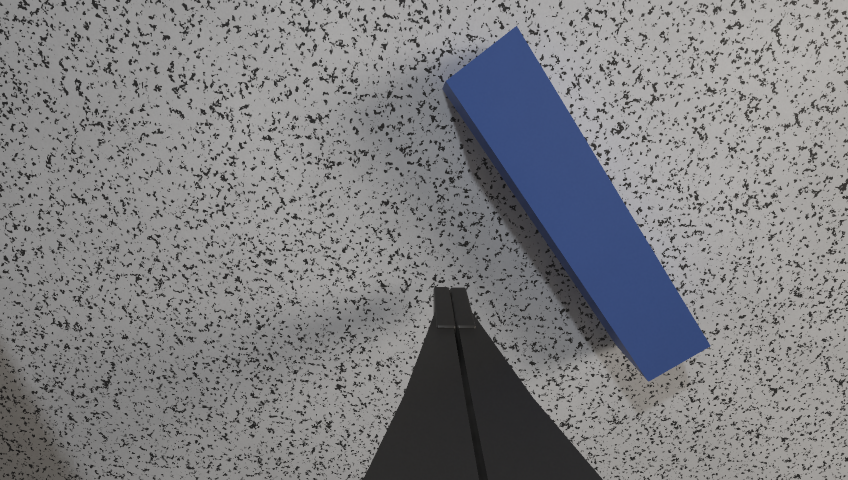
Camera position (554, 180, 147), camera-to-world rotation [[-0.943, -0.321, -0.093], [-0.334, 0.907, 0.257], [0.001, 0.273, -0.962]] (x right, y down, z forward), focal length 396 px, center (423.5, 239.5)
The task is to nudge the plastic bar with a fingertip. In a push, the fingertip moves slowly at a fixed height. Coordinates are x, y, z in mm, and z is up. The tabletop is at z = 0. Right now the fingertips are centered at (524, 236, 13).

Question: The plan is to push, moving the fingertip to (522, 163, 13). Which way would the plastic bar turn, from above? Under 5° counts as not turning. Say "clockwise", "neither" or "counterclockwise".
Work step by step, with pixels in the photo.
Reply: The push goes from (449, 304) to (536, 108).
In the photo, it goes mostly up.
The center of mass is at (576, 217).
The push's line passes left of the center of mass.
Pushing up, left of the center of mass, turns it clockwise.
Answer: clockwise
